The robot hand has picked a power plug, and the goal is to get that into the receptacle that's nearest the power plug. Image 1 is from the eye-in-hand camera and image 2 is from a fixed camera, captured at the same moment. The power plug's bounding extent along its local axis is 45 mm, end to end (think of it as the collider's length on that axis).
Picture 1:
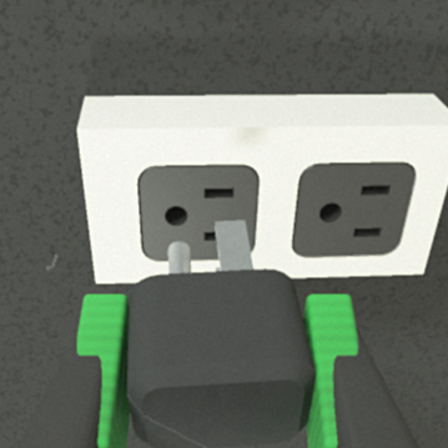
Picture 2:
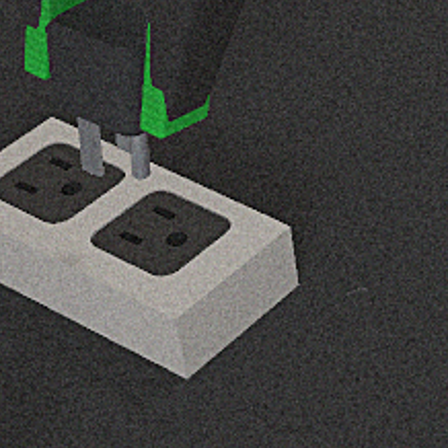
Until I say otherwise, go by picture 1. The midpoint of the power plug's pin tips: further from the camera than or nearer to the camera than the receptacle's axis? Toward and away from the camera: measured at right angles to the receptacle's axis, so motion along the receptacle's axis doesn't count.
nearer

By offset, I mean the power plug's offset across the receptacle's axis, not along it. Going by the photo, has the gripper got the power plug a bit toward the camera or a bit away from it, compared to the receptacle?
A bit toward the camera, 7.8 mm.
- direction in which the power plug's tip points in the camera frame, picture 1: [-0.08, -0.70, 0.71]
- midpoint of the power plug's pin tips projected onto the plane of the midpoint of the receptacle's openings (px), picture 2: [140, 247]
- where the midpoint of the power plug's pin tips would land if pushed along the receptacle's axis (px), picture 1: [198, 188]
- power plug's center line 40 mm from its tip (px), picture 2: [113, 37]

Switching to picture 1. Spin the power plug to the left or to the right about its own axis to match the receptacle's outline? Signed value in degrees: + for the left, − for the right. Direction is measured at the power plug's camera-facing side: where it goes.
-2
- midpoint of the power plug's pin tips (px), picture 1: [205, 247]
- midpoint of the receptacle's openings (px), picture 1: [198, 215]
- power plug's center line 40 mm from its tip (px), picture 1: [221, 393]
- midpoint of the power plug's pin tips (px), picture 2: [124, 168]
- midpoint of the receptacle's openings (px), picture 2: [161, 231]
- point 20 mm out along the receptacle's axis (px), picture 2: [150, 174]

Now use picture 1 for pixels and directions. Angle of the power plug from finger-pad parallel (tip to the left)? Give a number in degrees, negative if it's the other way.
5

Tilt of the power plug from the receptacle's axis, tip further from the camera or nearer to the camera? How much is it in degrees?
nearer, 6°

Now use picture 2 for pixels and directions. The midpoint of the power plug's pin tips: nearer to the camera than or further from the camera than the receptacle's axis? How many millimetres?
nearer, 4.9 mm

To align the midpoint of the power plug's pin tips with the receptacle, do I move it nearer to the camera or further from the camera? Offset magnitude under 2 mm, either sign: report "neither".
further
